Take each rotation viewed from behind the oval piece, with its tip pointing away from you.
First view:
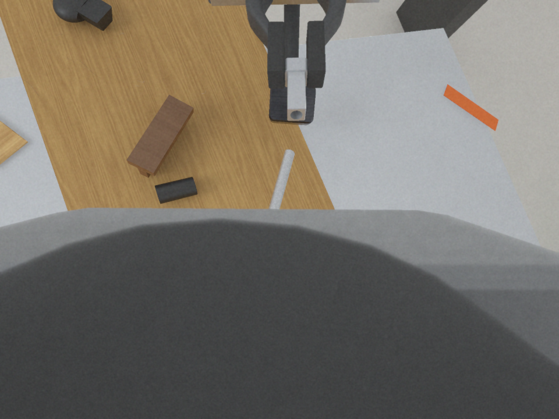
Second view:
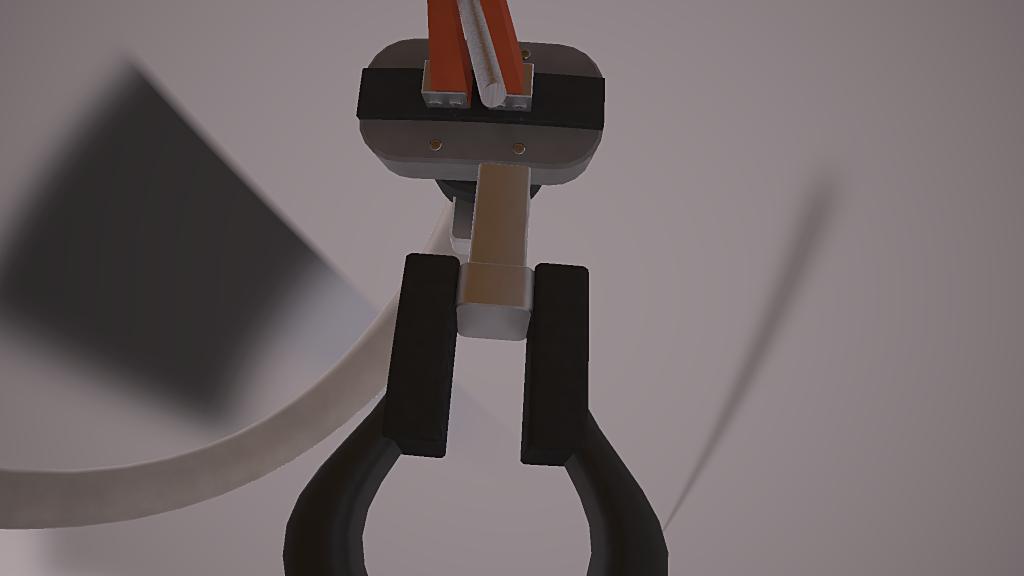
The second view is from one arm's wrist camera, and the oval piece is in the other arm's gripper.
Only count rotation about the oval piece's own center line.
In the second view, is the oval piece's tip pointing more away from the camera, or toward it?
toward
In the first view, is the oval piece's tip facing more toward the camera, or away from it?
away
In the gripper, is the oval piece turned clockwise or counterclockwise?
counterclockwise
